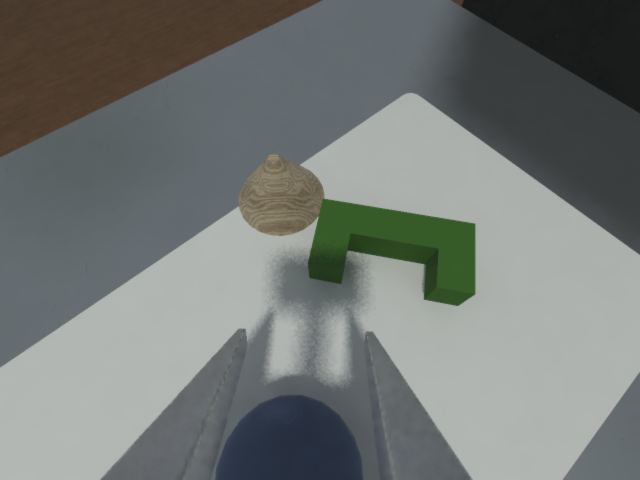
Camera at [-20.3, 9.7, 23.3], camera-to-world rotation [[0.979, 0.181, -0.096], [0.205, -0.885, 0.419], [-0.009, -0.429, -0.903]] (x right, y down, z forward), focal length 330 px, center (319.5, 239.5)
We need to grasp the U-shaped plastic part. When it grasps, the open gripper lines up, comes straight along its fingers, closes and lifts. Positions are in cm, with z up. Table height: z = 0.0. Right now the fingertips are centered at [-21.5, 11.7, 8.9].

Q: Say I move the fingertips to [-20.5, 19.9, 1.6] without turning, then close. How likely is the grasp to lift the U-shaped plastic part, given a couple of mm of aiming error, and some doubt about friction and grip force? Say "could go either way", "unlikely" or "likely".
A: unlikely

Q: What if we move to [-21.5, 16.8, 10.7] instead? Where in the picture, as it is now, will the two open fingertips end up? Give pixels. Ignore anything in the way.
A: [272, 212] and [387, 214]

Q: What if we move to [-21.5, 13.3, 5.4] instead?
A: [268, 319] and [361, 320]
